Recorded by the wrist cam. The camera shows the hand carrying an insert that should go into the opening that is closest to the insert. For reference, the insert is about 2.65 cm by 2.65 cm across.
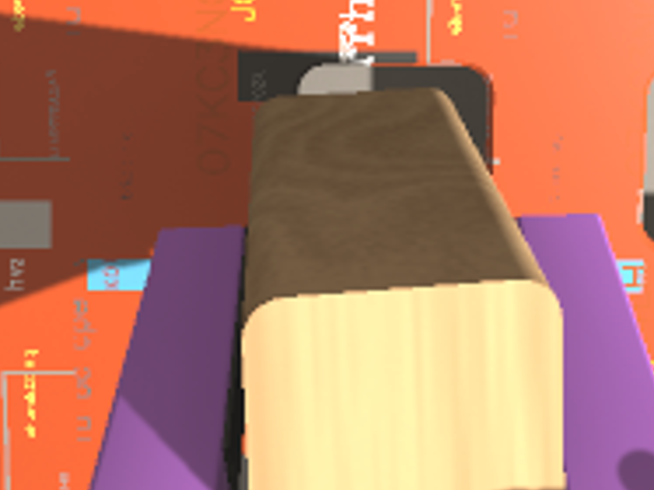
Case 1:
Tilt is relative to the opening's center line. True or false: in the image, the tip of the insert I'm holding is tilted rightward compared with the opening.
False

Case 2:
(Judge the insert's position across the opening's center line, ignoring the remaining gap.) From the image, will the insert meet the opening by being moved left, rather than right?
No

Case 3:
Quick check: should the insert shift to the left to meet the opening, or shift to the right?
It should shift to the right.

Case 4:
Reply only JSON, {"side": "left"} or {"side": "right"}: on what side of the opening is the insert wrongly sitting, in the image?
{"side": "left"}

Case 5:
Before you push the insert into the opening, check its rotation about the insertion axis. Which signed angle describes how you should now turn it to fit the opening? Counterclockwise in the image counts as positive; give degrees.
-2°

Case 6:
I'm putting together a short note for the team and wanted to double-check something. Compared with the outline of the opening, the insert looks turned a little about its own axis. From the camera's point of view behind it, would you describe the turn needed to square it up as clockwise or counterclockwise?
Clockwise
